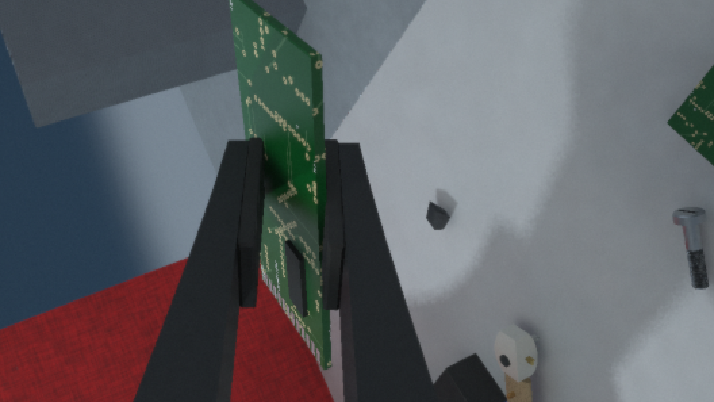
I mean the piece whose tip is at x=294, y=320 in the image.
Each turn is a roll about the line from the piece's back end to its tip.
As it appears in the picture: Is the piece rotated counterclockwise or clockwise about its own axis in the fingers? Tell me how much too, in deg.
Counterclockwise, 28°
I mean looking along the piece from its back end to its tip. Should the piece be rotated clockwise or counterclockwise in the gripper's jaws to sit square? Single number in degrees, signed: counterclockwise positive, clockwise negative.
-28
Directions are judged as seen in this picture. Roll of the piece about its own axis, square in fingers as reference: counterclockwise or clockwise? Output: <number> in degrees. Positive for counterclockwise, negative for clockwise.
28
